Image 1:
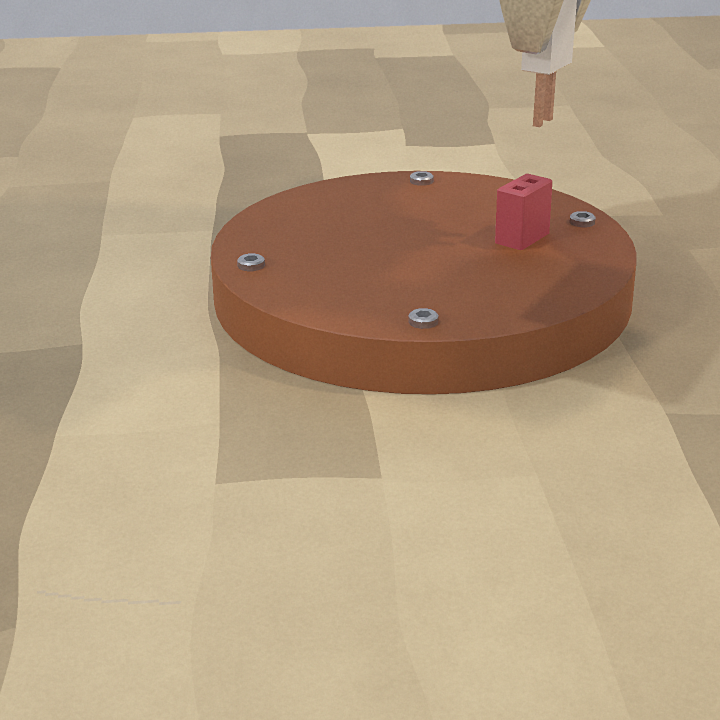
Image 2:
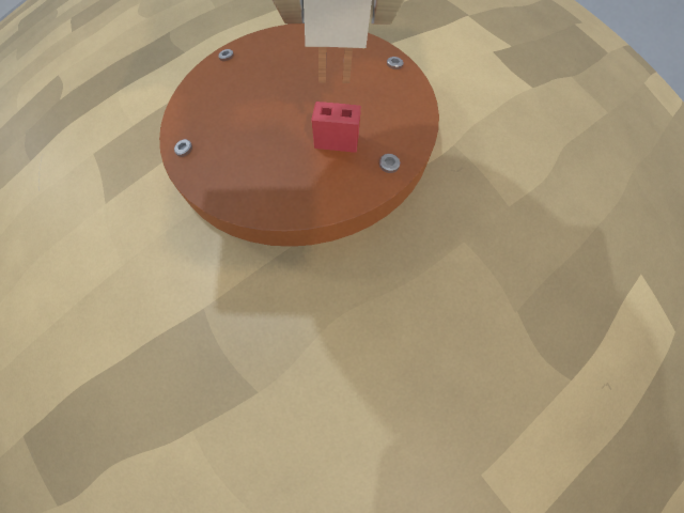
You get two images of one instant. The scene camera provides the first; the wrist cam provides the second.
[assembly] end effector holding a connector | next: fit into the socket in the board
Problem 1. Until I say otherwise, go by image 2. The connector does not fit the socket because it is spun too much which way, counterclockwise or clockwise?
counterclockwise

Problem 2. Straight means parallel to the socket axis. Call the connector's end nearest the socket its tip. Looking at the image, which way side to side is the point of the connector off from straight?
Left

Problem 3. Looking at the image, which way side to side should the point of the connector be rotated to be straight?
Right

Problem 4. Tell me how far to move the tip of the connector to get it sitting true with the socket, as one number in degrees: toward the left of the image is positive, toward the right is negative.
-2°

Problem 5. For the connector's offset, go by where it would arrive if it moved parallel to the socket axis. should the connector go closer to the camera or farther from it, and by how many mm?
farther from the camera, 3.4 mm

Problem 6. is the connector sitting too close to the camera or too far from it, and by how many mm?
too close to the camera, 3.4 mm

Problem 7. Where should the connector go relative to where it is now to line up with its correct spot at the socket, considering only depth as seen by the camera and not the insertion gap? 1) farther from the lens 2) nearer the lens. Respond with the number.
1
